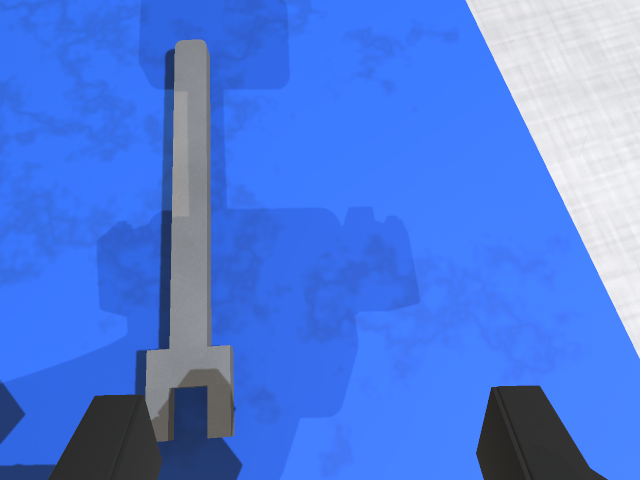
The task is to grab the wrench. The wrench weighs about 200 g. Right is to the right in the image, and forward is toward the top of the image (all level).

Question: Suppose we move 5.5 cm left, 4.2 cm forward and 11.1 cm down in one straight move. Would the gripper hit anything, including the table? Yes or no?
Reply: Yes

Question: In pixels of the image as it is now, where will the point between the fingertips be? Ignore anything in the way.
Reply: (188, 312)

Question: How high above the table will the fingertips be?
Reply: -0.5 cm
